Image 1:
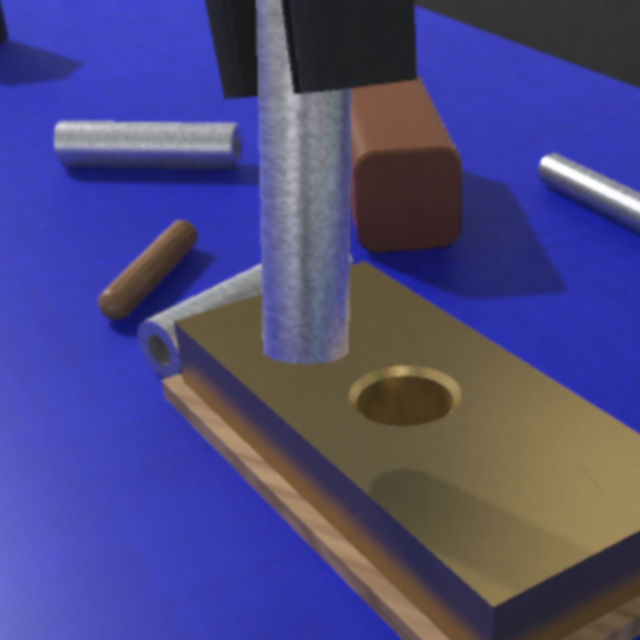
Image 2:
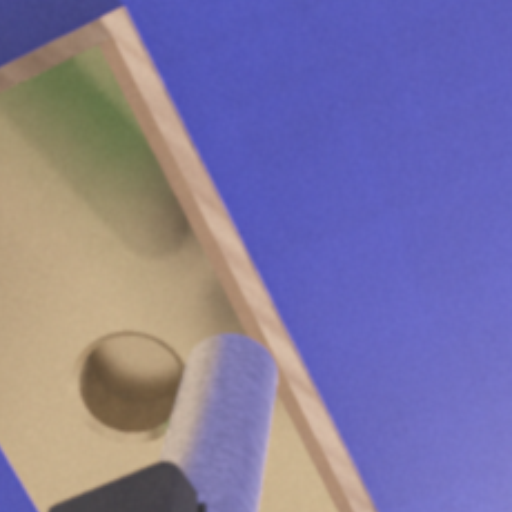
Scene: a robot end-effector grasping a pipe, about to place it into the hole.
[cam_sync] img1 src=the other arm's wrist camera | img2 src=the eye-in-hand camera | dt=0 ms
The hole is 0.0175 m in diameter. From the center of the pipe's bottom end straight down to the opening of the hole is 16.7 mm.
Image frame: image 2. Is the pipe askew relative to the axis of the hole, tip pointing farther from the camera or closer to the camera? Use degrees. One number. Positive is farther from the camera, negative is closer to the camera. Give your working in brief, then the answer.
If it were straight, the pipe would be seen about 23° from end-on
It's seen about 35° from end-on
Its tail end leans 35 - 23 = 12° farther from the camera, so its tip points closer to the camera
=> -12
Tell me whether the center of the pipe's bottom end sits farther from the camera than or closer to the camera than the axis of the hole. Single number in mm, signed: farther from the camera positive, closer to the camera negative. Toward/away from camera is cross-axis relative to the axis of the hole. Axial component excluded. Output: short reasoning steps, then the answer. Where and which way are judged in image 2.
Image 2: tip at (231, 372), hole at (130, 388)
Image 1: tip at (305, 350), hole at (404, 394)
Let g be the gap along the axis, d the offset away from image 2's camera, and s the offset to the right in image 2
s ≈ 14.9 mm
In image 2 it looks -6.4 mm out along the axis: 0.42 g + 0.9 d - 0.09 s = -6.4
In image 1 it looks 7.5 mm out along the axis: 0.85 g + 0.53 d + 0.03 s = 7.5
Solving: g = 16.6 mm, d = -13.4 mm
=> -13.4
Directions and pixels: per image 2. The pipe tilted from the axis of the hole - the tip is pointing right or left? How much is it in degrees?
2° right
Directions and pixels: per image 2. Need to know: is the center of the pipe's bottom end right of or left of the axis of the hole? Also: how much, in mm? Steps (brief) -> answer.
Tip at (231, 372), hole at (130, 388)
Gap along the axis ≈ 16.7 mm
Pushed straight in, it lands at (235, 332)
Its miss has a component of 91.3 px right
Scale that way ≈ 6.12 px/mm
Offset = 91.3 / 6.12 = 14.9 mm
=> 14.9 mm right
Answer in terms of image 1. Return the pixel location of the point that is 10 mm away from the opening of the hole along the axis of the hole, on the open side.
(403, 345)
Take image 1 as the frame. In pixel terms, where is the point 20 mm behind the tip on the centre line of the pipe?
(305, 225)
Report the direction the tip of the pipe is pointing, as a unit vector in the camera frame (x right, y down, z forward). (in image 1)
[-0.03, 0.92, 0.40]
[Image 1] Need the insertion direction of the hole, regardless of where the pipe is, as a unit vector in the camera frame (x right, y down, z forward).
[0.02, 0.81, 0.58]
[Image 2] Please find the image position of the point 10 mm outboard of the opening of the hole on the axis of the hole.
(121, 414)
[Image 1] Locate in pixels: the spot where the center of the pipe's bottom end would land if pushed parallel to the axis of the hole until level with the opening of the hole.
(313, 435)
